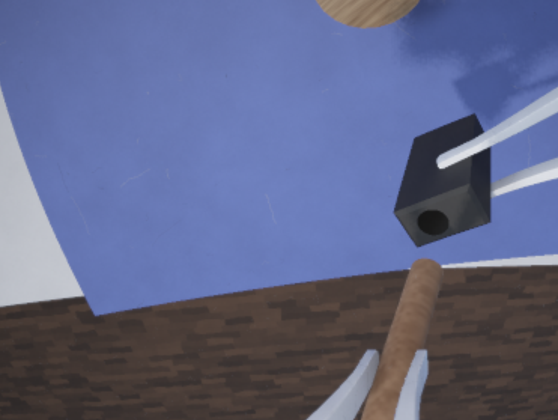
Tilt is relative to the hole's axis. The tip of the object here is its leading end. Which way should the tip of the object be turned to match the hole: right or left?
Left
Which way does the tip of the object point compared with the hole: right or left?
Right
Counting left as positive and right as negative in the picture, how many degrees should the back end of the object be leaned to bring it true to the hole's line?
-6°
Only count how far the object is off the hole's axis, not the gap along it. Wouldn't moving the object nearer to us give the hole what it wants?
Yes
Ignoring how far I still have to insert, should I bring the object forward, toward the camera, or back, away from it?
I should bring it forward.
